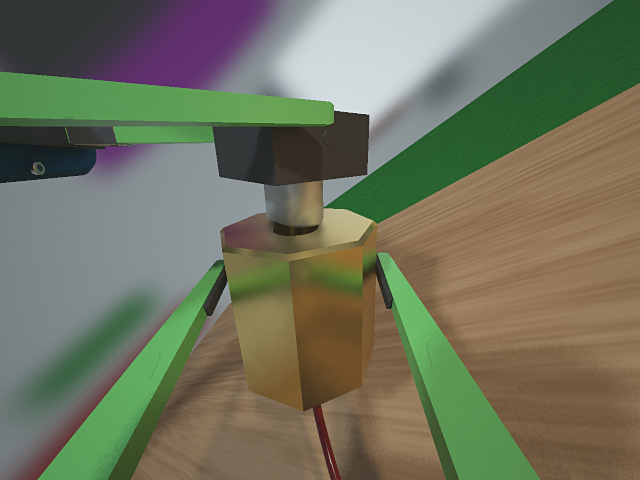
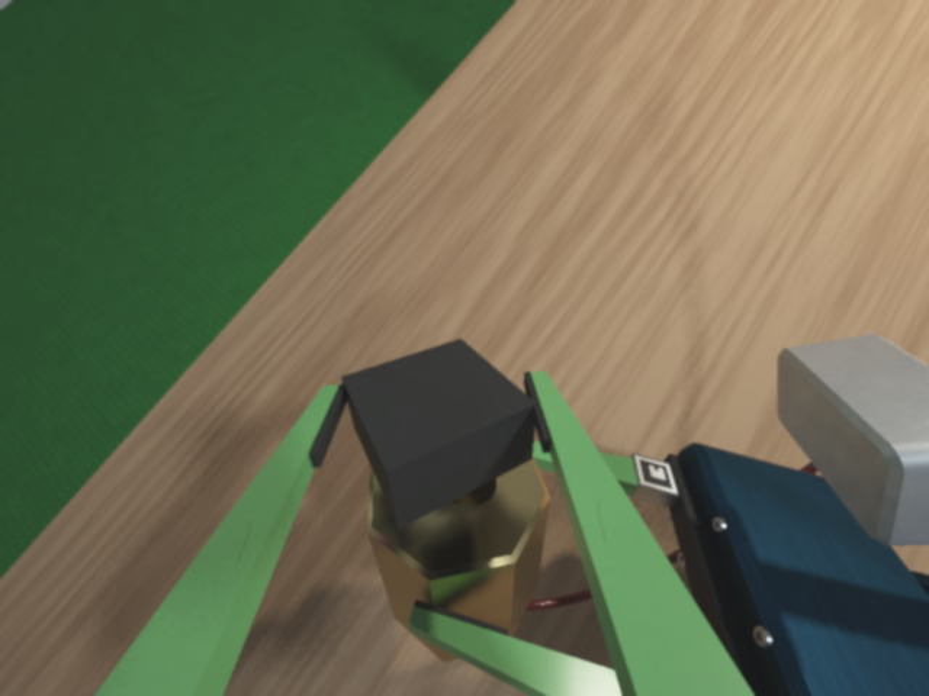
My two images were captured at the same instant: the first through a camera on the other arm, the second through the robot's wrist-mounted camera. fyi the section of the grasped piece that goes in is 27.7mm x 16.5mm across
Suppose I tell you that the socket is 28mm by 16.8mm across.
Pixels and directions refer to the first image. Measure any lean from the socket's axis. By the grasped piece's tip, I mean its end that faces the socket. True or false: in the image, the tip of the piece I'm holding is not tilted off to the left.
False
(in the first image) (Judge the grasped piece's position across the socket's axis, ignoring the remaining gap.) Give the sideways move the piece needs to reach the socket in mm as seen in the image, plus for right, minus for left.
+1 mm
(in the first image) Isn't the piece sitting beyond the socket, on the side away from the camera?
Yes
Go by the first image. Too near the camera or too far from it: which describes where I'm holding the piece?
Too far from it.
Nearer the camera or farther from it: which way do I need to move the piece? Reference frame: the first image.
Nearer the camera.
